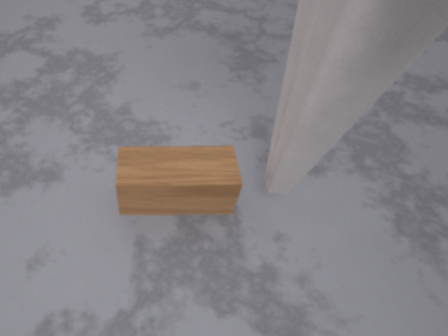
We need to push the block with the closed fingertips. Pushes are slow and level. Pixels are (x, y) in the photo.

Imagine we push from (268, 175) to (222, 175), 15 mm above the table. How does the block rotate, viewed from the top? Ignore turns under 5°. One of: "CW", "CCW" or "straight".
straight
